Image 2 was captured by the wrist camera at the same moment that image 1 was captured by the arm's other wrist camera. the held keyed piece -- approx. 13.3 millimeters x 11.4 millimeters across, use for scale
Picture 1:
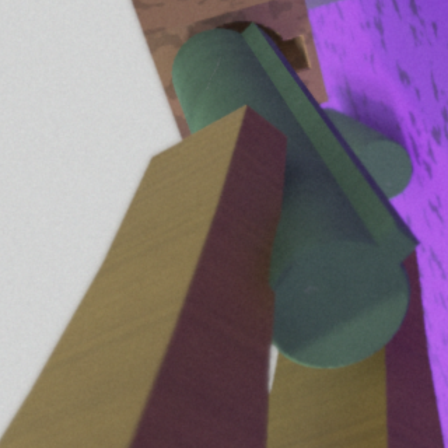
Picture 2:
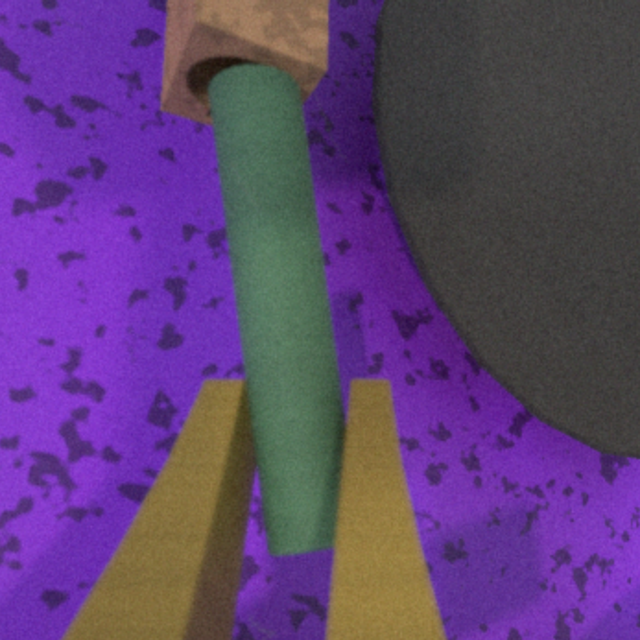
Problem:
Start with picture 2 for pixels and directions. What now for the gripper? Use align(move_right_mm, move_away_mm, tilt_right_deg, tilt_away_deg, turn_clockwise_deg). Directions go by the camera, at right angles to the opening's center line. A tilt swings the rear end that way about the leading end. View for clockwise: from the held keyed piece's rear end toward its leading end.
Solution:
align(-1.8, 2.4, -9, -3, 31)
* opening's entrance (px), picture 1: [242, 71]
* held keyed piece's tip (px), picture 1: [219, 73]
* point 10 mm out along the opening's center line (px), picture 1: [260, 108]
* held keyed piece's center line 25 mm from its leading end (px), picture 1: [256, 145]
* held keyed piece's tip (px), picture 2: [254, 89]
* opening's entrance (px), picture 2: [240, 91]
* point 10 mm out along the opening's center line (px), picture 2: [237, 162]
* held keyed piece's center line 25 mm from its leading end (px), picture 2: [280, 280]
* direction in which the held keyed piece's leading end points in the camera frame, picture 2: [-0.14, -0.99, 0.06]
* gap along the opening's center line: 1 mm
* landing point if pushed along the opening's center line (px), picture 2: [255, 82]
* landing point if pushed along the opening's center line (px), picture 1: [218, 69]
